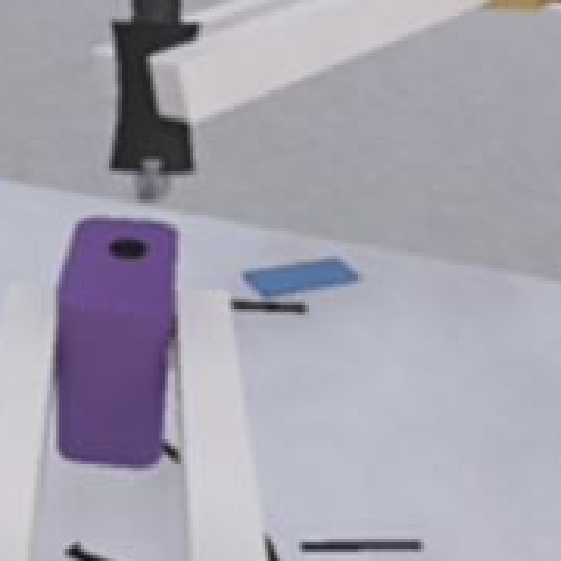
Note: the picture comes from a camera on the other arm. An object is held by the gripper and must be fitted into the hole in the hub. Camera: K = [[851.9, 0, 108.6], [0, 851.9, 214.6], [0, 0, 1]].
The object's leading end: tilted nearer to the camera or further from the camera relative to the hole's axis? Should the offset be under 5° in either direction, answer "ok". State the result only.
nearer
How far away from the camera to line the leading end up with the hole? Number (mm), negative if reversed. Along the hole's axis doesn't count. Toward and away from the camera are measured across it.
-6.9
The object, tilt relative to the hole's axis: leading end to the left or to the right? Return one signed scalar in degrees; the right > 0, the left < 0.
1
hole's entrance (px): (128,248)
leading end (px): (151,198)
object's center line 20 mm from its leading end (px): (153,106)
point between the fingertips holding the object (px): (137,84)
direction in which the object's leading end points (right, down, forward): [-0.01, 0.97, 0.23]
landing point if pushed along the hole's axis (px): (149,234)
